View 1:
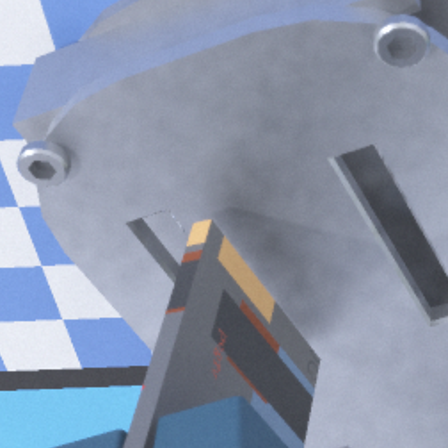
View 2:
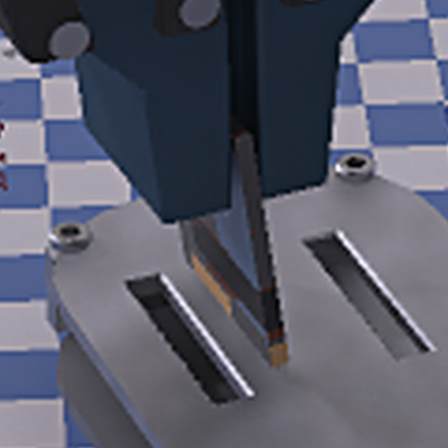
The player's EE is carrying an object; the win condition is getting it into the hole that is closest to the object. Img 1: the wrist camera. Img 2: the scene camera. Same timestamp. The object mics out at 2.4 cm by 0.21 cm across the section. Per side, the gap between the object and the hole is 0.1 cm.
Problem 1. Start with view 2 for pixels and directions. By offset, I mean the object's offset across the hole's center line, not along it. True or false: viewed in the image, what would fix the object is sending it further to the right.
False
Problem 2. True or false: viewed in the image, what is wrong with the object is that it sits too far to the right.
True
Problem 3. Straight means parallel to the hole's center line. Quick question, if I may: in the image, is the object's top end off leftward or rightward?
It is off 7° leftward.
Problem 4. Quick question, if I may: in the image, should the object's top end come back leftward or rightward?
It should come back 7° rightward.
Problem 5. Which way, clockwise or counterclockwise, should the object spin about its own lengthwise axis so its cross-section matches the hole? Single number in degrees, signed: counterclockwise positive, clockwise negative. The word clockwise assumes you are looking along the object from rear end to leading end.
-1
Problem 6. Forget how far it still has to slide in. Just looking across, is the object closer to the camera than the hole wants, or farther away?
farther away
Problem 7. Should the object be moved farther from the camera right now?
No
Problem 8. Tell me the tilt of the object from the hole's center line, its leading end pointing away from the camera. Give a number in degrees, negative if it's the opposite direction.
3
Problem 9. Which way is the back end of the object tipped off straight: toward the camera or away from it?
The back end is tipped toward the camera.
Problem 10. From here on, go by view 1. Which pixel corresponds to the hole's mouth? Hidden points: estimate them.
(211, 298)
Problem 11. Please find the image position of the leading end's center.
(261, 293)
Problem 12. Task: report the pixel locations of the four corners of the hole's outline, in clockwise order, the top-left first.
(130, 224), (167, 212), (282, 363), (250, 372)
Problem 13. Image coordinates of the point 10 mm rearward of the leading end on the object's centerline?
(241, 374)
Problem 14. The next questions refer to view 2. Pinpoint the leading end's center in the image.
(236, 311)
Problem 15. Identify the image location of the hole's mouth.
(187, 337)
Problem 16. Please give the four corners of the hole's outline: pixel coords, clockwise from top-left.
(127, 283), (160, 274), (249, 394), (215, 403)
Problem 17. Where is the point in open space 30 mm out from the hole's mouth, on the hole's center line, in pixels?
(182, 115)
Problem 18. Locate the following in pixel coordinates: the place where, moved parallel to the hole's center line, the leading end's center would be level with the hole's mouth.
(237, 323)
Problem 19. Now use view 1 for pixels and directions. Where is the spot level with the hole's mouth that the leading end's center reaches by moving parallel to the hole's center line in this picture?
(262, 281)
